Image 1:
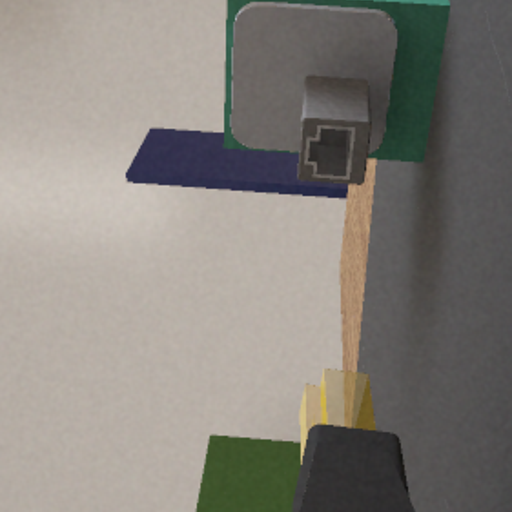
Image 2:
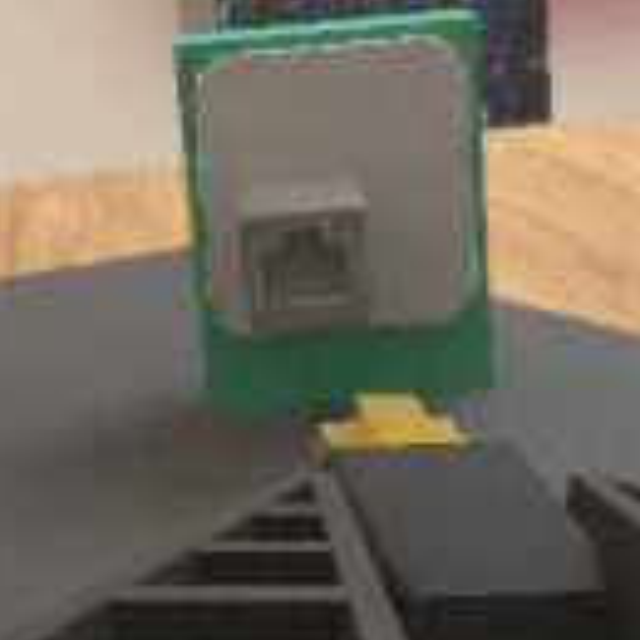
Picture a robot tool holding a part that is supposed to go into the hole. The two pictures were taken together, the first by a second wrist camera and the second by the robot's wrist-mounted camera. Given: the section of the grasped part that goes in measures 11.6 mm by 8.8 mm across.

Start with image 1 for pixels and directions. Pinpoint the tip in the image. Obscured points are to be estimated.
(338, 400)

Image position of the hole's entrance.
(333, 152)

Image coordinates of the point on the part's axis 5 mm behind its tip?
(340, 422)

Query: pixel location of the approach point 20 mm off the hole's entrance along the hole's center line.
(333, 196)

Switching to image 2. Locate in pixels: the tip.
(383, 456)

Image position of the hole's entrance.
(306, 271)

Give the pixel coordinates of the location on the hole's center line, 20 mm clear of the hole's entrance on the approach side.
(313, 302)

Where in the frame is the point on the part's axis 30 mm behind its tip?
(458, 583)

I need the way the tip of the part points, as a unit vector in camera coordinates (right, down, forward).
[-0.10, -0.36, 0.93]

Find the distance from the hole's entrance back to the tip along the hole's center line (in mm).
85.4 mm

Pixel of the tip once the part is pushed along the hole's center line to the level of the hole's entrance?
(331, 274)

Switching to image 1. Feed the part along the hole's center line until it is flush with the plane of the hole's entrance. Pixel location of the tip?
(337, 140)

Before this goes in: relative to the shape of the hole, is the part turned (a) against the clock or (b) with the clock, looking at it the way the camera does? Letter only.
b

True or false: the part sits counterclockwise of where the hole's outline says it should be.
False.

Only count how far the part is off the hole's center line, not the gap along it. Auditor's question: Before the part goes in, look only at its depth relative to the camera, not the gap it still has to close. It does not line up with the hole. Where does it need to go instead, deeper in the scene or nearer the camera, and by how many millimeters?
Deeper in the scene, 3.2 mm

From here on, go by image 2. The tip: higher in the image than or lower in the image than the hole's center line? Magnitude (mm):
lower, 0.4 mm
